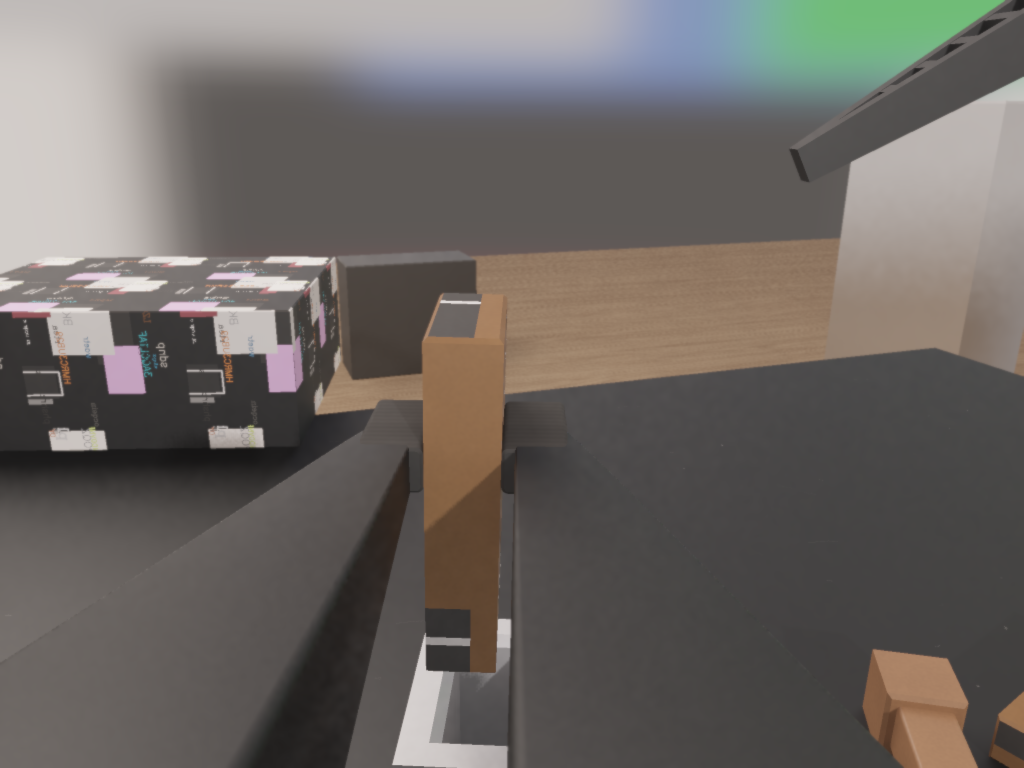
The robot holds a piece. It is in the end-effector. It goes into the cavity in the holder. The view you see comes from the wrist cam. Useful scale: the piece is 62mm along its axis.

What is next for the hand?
Tilt the piece's rear end 2° away from the camera, pivoting on its leading end. Roll it 2° clockwise, as seen from its rear end. Shift the piece 3.5 mm right and 2.6 mm away from the camera. Then slide it straight in.

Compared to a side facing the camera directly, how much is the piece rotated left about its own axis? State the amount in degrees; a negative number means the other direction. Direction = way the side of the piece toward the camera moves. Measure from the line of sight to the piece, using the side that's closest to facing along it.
3
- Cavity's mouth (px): (484, 683)
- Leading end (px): (466, 624)
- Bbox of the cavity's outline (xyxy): [441, 638, 520, 738]
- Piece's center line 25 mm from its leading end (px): (467, 509)
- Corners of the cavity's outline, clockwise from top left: (459, 638), (520, 640), (514, 738), (441, 735)
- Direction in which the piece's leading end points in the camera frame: [-0.03, 0.94, 0.35]
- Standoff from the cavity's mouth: 15.7 mm
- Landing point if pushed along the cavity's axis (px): (466, 692)
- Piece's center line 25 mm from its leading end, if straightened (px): (464, 506)
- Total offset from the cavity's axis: 4.3 mm
